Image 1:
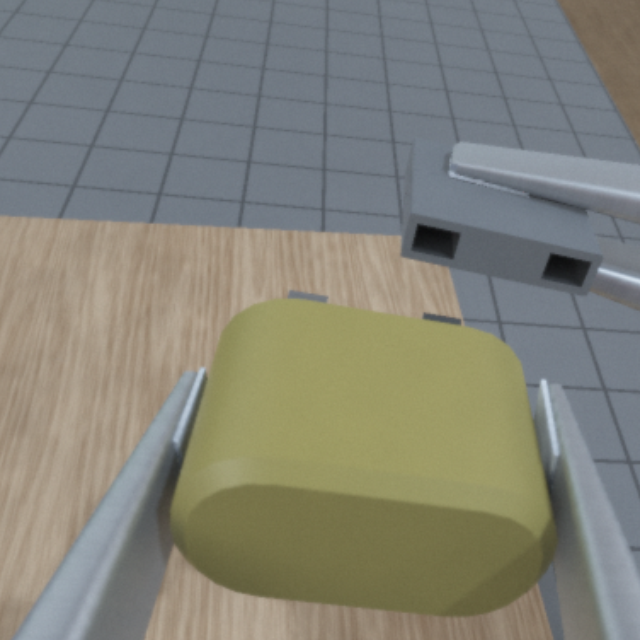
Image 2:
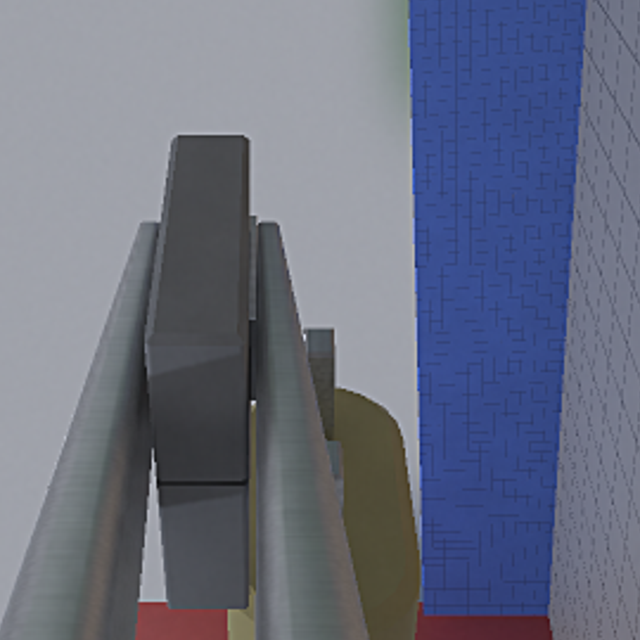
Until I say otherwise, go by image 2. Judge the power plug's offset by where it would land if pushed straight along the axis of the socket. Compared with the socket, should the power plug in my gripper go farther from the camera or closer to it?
It should go closer to the camera.
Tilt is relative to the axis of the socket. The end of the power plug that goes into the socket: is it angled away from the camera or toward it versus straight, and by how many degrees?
Away from the camera, 2.4°
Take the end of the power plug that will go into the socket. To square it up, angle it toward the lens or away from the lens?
Toward the lens
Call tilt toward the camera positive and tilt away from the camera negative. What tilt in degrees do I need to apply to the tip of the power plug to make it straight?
+2.4°
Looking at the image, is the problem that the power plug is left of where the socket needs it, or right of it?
It's right of it.
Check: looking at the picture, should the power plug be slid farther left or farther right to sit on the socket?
Farther left
